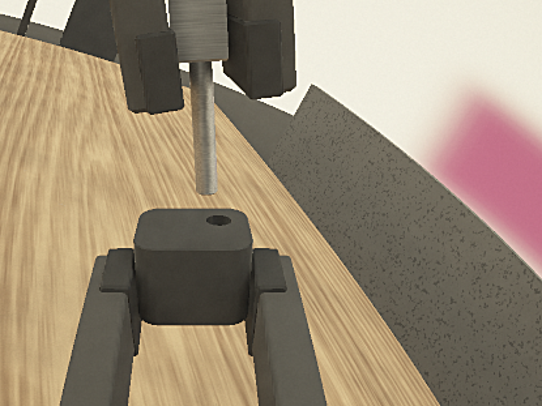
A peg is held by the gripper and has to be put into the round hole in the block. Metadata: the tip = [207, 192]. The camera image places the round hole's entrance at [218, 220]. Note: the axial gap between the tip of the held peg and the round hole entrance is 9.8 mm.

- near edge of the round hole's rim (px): [218, 225]
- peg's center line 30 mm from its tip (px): [199, 50]
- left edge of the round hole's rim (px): [206, 220]
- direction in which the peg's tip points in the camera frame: [0.06, 0.85, 0.52]
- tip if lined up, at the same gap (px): [219, 181]
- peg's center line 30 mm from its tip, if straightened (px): [208, 50]

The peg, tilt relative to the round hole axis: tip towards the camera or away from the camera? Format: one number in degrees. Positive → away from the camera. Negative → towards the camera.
0.6

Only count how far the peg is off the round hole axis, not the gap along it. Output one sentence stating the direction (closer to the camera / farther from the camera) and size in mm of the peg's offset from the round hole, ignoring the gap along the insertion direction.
The peg is 7.4 mm closer to the camera.

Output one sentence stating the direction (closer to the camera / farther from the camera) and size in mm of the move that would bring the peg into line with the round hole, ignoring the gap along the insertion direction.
Move it 7.4 mm farther from the camera.

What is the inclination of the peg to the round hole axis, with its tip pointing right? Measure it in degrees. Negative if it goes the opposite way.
3.2

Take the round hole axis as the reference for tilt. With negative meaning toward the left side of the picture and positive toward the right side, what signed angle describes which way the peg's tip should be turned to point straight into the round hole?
-3.2°
